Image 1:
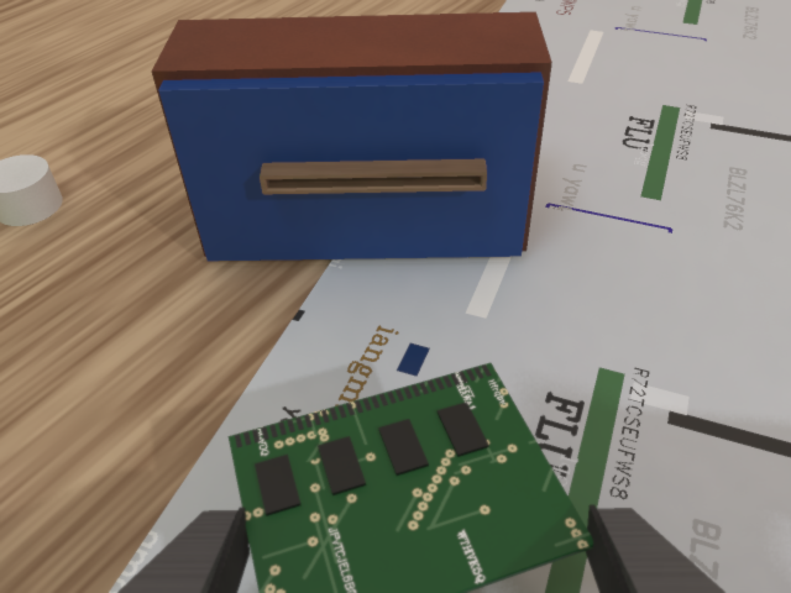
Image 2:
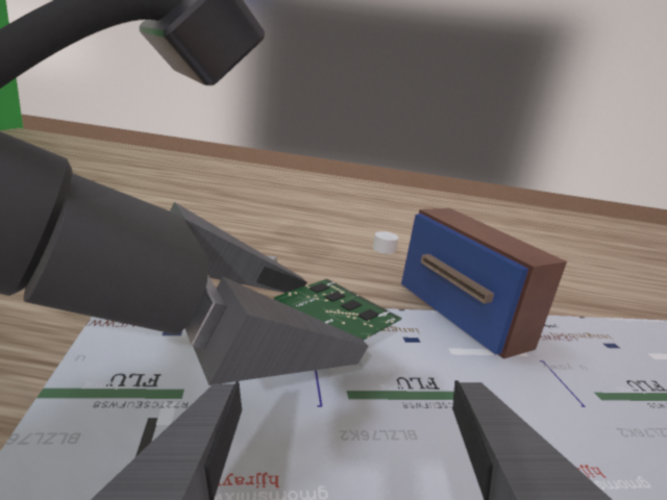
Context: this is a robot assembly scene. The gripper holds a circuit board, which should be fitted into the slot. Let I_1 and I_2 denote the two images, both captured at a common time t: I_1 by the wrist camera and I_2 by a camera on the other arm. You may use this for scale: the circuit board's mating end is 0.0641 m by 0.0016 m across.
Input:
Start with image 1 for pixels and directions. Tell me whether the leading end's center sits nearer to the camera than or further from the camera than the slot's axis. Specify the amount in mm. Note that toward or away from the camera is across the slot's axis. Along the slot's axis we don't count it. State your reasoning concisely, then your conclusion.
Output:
Image 1: leading end at (364, 399), slot at (373, 183)
Image 2: leading end at (362, 297), slot at (451, 277)
Let g be the gap along the axis, d the offset away from image 1's camera, and s the offset to the right in image 1
s ≈ 0.6 mm
In image 1 it looks 50.1 mm out along the axis: 0.58 g + 0.81 d = 50.1
In image 2 it looks 4.7 mm across the axis (down is positive): 0.8 d + 0.6 s = 4.7
Solving: g = 78.8 mm, d = 5.4 mm
Final answer: further, 5.4 mm

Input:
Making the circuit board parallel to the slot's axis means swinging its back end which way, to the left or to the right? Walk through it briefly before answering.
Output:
Leading end at (364, 399)
30 mm back along its center line: (406, 508)
If it were straight, that would be at (359, 517)
The difference has a component of 47.2 px to the right
At about 4.87 px/mm, that's 47.2 / 4.87 = 9.7 mm
Its back end leans asin(9.7 / 30) = 19° that way, so its leading end points to the left
Final answer: left

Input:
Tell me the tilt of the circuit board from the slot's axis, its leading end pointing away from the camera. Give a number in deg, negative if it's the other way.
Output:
3

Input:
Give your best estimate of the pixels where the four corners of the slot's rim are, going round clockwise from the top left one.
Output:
(265, 180), (481, 176), (480, 185), (267, 189)

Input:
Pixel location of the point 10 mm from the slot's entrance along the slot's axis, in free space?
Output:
(372, 203)

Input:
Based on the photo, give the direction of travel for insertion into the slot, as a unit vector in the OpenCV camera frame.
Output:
[0.01, -0.70, 0.71]

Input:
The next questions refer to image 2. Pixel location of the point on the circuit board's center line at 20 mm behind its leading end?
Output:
(342, 306)

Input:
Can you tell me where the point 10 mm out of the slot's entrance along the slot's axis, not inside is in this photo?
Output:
(441, 278)

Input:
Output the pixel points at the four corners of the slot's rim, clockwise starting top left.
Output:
(423, 257), (484, 296), (483, 300), (422, 261)

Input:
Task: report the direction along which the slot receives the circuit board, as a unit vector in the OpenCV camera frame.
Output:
[0.87, -0.08, 0.49]

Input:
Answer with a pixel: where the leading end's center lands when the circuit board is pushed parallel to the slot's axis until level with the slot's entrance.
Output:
(449, 283)

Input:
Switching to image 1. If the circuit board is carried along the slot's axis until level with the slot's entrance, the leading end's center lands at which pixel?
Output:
(374, 197)

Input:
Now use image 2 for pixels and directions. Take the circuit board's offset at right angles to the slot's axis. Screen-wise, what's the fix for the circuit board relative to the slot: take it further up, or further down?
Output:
Take it further up on the screen.
